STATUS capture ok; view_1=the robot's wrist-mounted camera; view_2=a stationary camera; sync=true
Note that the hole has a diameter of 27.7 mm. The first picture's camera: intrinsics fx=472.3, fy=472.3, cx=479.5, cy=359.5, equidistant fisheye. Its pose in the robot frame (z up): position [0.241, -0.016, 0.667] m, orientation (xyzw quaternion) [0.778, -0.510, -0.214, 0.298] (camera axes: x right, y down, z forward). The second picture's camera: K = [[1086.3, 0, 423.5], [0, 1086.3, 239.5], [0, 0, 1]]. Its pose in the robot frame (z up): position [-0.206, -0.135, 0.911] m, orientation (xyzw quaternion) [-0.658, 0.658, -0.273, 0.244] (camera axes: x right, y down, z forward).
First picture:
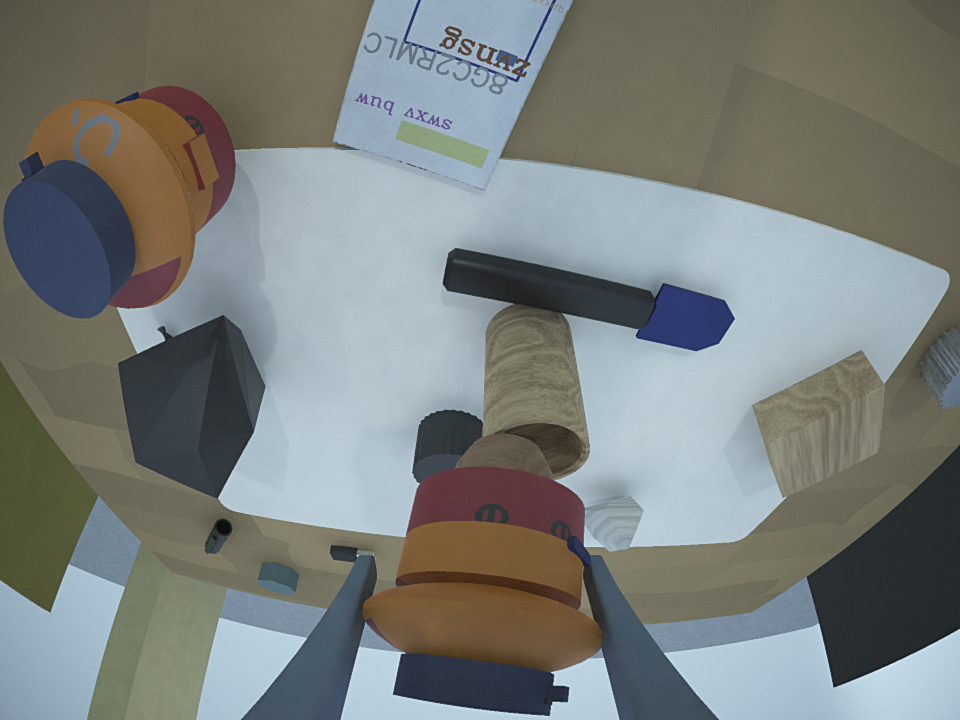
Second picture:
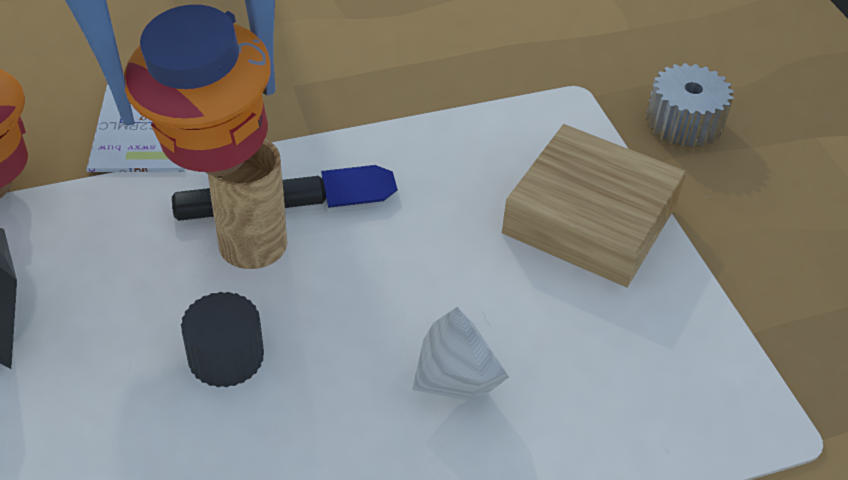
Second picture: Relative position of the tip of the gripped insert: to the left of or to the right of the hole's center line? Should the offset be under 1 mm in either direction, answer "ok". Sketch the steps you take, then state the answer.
Tip at (221, 158), hole at (243, 159)
Gap along the axis ≈ 1.5 mm
Pushed straight in, it lands at (221, 160)
Its miss has a component of 21.5 px to the left
Scale that way ≈ 2.34 px/mm
Offset = 21.5 / 2.34 = 9.2 mm
=> Left
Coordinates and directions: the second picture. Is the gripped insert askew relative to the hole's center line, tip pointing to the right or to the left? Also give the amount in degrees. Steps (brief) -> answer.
Tip at (221, 158)
50 mm back along its center line: (198, 75)
If it were straight, that would be at (209, 65)
The difference has a component of 11.7 px to the left
At about 2.56 px/mm, that's 11.7 / 2.56 = 4.6 mm
Its tail end leans asin(4.6 / 50) = 5° that way, so its tip points to the right
=> 5° right
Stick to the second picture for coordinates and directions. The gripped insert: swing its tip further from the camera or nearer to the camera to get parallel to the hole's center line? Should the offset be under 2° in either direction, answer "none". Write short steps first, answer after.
Tip at (221, 158)
50 mm back along its center line: (198, 75)
If it were straight, that would be at (209, 65)
The difference has a component of 7.8 px nearer to the camera
At about 1.57 px/mm, that's 7.8 / 1.57 = 5.0 mm
Its tail end leans asin(5.0 / 50) = 6° that way, so its tip points further from the camera
=> Nearer
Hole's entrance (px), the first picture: (536, 454)
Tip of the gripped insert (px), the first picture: (506, 453)
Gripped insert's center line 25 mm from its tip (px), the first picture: (496, 533)
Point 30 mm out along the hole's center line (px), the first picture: (540, 547)
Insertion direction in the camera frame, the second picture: [-0.04, 0.68, 0.73]
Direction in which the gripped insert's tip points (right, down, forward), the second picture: [0.03, 0.59, 0.81]
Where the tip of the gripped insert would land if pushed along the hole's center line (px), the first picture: (506, 449)
